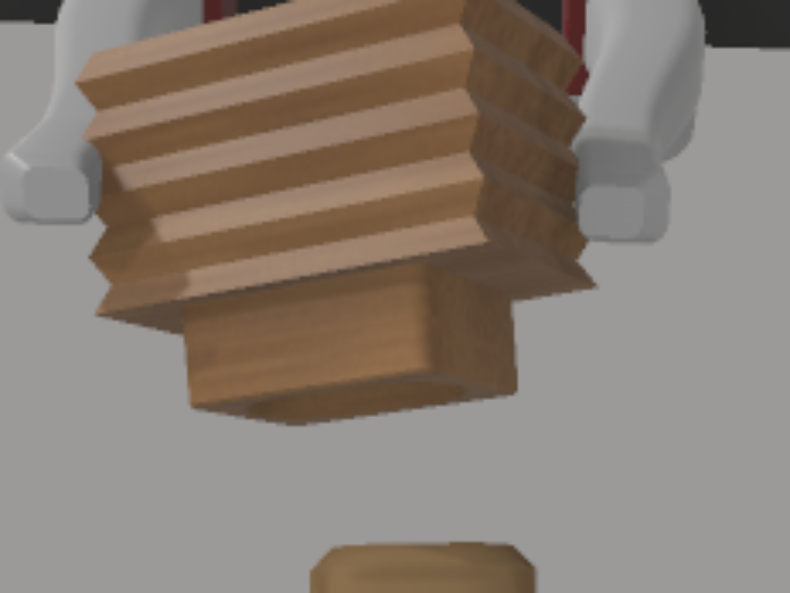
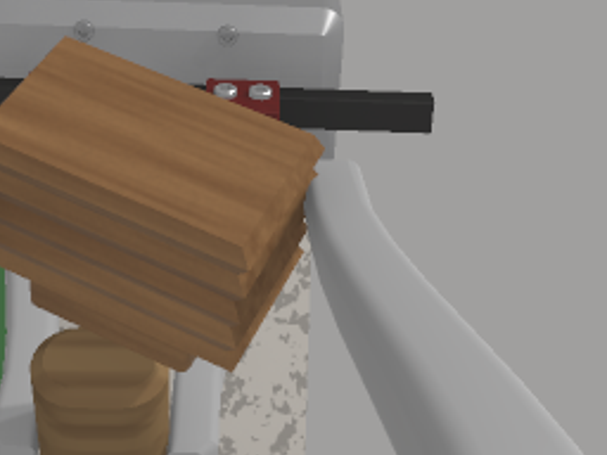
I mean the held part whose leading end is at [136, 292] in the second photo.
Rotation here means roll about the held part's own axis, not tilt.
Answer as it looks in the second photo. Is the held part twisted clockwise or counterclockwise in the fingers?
clockwise
